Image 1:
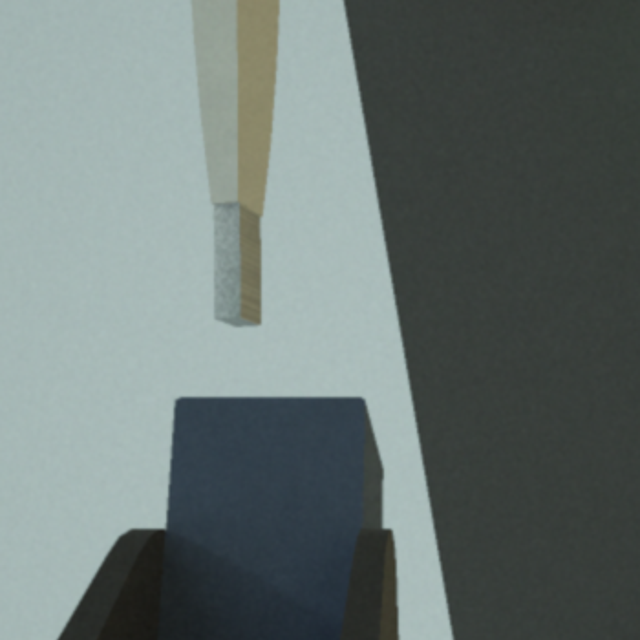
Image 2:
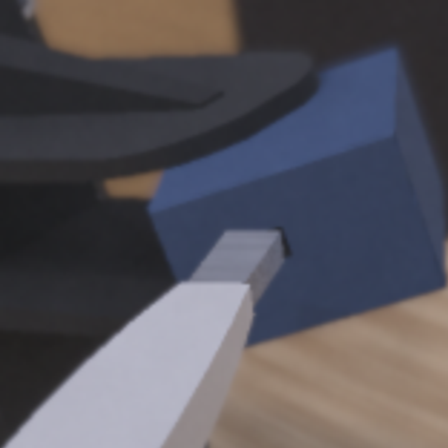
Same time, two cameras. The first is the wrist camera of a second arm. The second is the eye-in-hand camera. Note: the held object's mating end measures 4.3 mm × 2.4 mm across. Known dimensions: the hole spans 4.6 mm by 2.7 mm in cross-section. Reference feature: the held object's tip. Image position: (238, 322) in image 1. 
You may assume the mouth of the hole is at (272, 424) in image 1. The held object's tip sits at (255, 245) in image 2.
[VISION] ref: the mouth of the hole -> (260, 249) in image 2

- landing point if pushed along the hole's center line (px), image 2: (265, 202)

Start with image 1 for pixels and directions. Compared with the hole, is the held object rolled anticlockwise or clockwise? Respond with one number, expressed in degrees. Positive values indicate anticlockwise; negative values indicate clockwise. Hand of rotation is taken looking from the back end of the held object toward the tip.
-14

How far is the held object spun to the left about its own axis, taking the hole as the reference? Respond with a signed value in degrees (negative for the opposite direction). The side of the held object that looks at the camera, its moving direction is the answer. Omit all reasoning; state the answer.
14
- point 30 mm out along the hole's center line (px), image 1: (287, 97)
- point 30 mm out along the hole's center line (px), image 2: (224, 413)
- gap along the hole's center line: 9.5 mm

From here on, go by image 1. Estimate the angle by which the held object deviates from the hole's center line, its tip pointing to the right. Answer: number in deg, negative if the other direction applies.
3

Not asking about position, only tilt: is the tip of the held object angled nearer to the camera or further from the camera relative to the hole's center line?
further

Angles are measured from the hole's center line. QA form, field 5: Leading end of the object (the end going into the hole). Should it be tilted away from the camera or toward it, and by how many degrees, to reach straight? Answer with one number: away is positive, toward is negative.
-12°

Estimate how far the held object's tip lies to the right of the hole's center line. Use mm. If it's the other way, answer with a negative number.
-3.2

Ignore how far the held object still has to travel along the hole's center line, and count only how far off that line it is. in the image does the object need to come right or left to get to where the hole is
right

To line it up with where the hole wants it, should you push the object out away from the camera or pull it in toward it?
Pull in

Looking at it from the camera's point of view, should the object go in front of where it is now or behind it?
front
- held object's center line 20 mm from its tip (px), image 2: (169, 365)
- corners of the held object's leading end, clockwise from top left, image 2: (226, 230), (281, 230), (284, 259), (230, 259)
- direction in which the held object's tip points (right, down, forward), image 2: [0.28, -0.46, 0.85]
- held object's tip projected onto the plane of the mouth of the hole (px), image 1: (232, 430)

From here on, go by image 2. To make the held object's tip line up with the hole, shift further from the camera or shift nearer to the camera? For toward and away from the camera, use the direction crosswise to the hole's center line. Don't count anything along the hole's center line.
further
